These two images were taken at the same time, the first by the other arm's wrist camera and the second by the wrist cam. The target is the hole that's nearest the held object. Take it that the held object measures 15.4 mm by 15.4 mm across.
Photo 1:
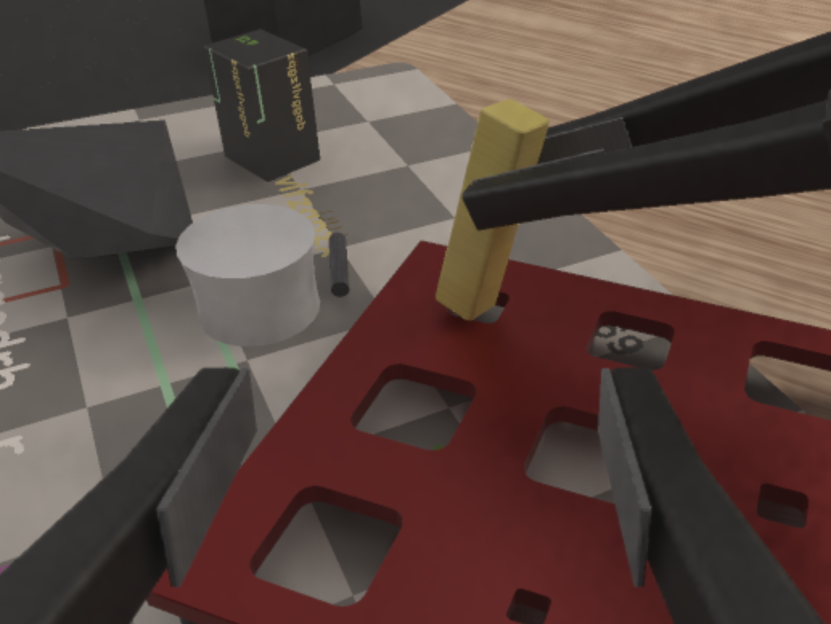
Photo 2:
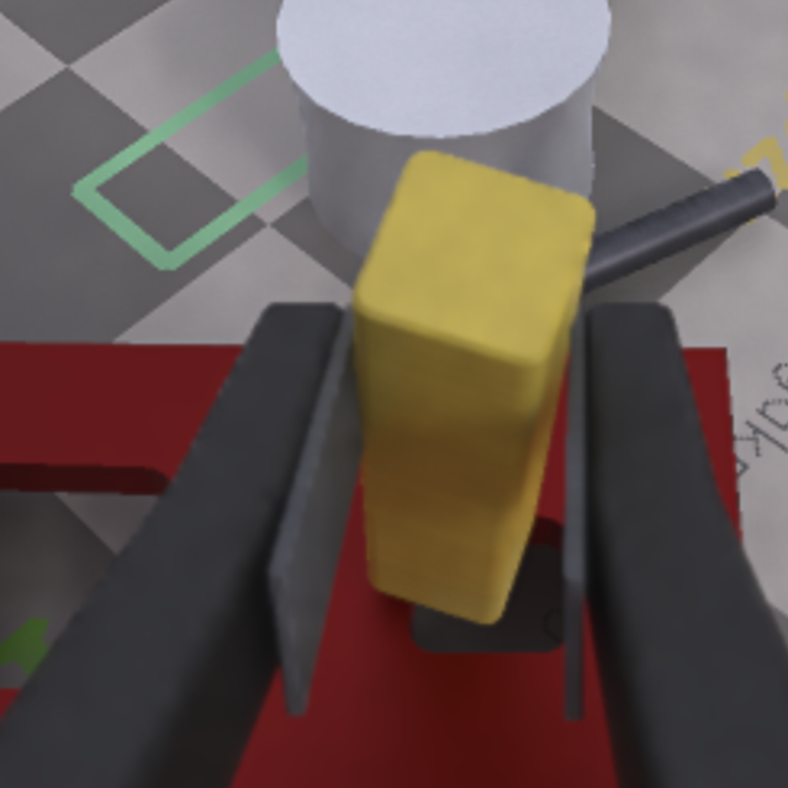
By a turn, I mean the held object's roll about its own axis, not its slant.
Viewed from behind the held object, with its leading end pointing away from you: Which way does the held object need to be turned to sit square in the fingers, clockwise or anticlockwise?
Anticlockwise
